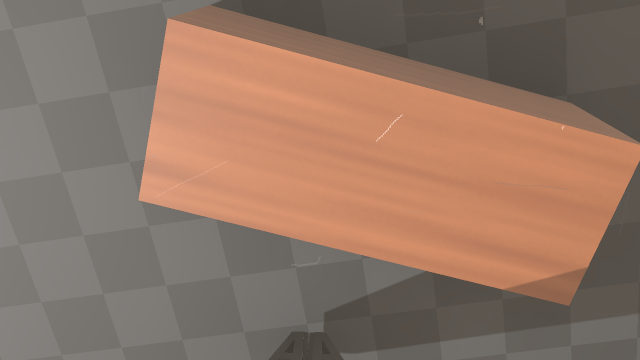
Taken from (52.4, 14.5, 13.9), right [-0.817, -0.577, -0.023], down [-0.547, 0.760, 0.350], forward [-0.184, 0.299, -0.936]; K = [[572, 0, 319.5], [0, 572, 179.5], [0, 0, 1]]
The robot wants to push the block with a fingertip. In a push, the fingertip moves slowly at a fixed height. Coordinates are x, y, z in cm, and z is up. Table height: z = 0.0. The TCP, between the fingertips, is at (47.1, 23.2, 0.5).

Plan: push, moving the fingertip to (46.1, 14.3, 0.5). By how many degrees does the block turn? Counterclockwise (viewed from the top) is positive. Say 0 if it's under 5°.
40

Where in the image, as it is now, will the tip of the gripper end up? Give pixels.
(555, 123)

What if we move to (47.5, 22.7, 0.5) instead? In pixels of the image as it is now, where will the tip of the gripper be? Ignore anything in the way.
(304, 333)
